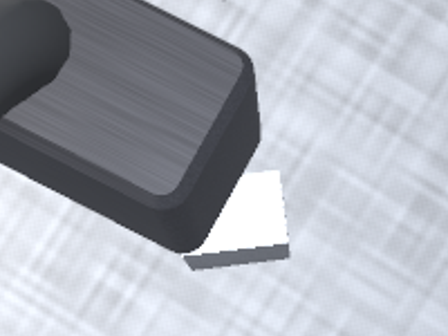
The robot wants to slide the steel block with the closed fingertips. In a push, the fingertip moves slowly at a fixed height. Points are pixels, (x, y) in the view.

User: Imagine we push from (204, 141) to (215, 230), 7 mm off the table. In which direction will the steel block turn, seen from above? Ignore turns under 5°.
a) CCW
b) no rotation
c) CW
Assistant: a
